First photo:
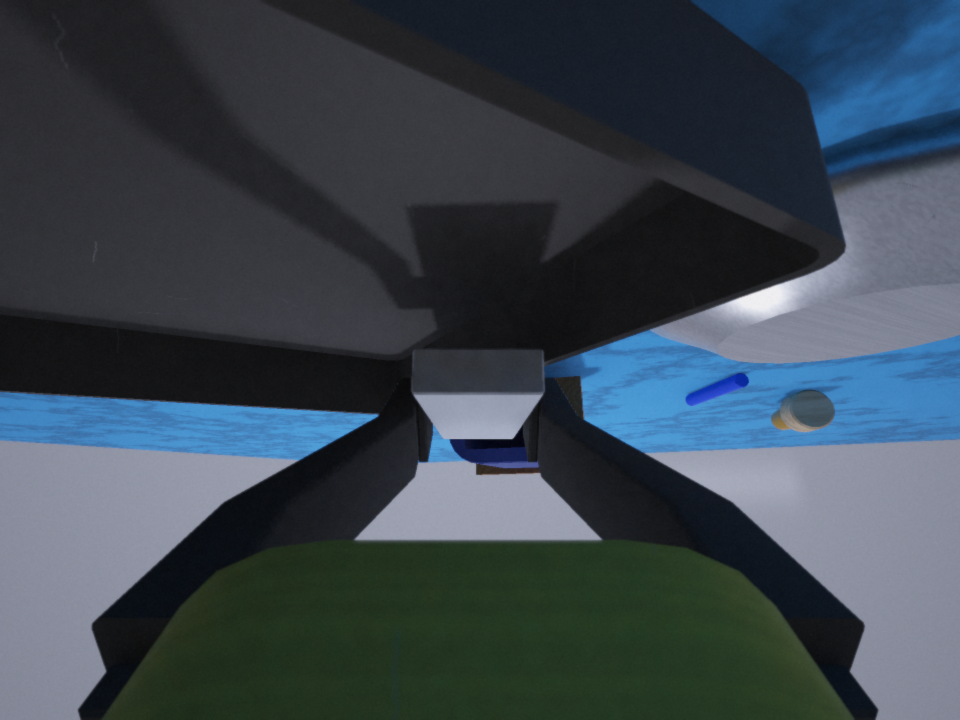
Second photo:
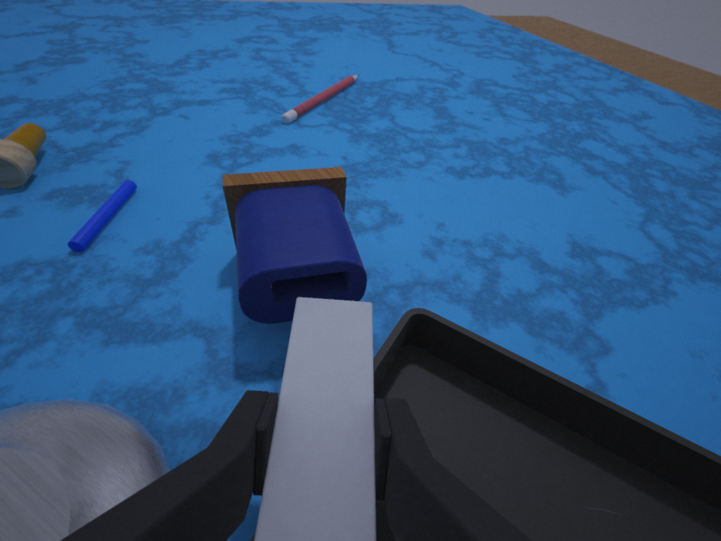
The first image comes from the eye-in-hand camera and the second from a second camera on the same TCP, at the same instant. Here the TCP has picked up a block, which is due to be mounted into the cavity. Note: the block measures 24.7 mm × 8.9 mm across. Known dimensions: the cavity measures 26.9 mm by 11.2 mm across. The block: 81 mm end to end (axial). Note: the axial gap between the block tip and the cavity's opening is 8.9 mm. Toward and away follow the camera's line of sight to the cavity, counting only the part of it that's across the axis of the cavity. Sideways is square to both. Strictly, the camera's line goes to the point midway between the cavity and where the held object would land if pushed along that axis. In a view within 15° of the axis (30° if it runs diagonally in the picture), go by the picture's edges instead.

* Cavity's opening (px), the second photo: [312, 287]
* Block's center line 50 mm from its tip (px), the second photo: [321, 475]
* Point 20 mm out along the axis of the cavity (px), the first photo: [486, 425]
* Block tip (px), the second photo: [334, 307]
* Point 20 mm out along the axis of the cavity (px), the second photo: [323, 335]

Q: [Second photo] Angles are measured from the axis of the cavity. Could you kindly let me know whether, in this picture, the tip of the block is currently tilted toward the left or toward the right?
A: The tip is tilted toward the right.

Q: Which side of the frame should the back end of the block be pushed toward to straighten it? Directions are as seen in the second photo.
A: Right
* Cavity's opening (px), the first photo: [500, 432]

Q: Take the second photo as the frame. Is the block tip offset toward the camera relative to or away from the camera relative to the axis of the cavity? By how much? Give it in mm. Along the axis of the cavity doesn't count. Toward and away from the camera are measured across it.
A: Away, 3 mm

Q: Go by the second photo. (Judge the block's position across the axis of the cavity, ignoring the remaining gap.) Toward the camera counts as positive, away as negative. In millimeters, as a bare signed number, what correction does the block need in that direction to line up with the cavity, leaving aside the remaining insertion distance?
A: 3

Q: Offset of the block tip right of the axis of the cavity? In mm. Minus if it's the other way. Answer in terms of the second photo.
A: 6

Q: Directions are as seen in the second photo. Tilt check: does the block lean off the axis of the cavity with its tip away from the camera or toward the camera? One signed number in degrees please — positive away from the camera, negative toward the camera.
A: 2

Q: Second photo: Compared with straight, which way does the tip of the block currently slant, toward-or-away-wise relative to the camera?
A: Away from the camera
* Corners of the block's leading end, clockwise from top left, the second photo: [296, 296], [372, 301], [369, 318], [297, 313]
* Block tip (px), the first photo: [478, 425]
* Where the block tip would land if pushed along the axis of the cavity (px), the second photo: [328, 287]
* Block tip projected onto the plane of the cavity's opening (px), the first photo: [484, 428]
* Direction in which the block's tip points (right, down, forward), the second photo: [0.01, -0.70, 0.72]

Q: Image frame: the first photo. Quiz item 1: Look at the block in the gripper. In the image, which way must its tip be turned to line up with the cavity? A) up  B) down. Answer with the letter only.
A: A

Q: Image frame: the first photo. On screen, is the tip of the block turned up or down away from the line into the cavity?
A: down

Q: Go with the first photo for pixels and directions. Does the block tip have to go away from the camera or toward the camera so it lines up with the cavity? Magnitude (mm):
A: Toward, 6 mm
